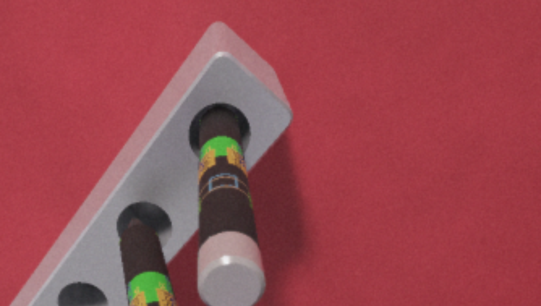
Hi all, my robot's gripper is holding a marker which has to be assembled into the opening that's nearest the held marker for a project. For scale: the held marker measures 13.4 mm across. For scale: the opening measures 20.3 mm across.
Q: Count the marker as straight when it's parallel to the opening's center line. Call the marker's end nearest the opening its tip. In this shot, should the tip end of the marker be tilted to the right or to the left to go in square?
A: It should be tilted to the right.

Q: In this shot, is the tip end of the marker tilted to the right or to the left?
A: It's tilted to the left.

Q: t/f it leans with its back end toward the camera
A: true

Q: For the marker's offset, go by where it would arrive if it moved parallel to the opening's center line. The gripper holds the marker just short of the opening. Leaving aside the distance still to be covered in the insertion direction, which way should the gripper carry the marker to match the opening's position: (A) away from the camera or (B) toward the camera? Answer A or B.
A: A

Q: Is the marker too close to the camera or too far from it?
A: Too close

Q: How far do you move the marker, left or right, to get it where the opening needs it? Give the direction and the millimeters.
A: 4 mm right
